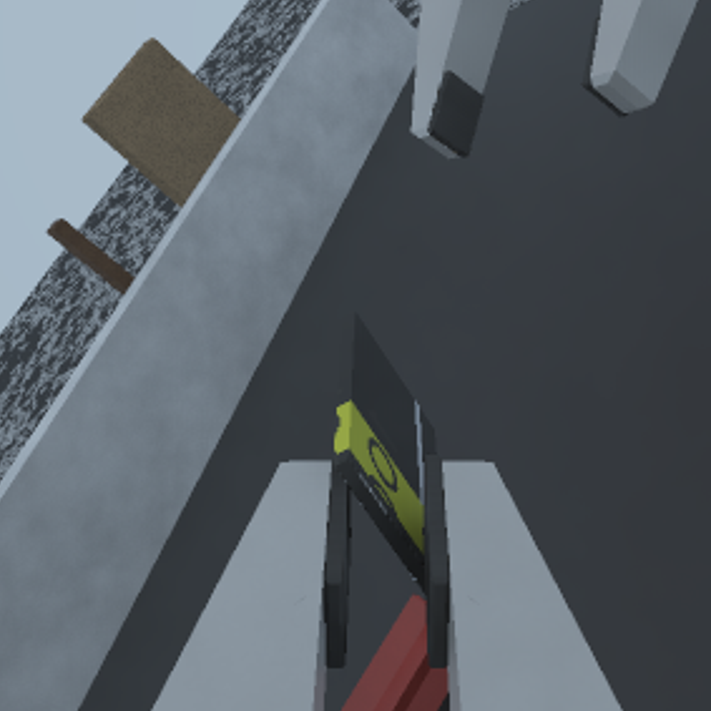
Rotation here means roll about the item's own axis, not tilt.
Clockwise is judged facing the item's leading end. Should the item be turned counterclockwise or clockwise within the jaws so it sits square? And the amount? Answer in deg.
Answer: 30 degrees counterclockwise
